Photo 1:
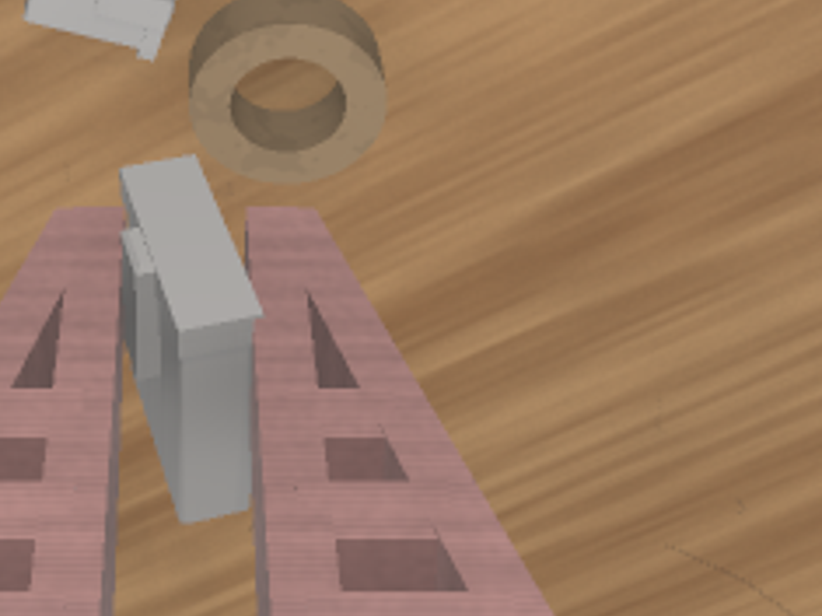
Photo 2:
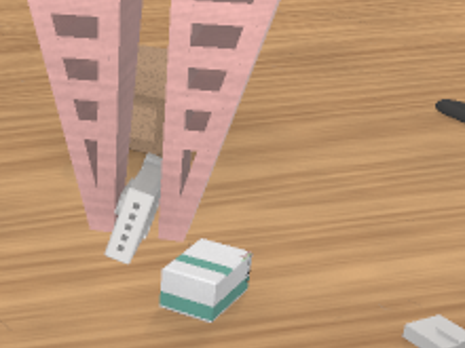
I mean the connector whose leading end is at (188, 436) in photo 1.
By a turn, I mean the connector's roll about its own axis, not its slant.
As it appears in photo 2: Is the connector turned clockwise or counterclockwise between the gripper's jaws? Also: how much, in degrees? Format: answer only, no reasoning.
15.2 degrees clockwise
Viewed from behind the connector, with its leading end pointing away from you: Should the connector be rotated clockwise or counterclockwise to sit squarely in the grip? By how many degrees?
15.2 degrees clockwise
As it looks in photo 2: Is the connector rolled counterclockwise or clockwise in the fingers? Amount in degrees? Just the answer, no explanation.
15.2 degrees clockwise
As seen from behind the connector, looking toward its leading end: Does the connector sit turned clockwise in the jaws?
no
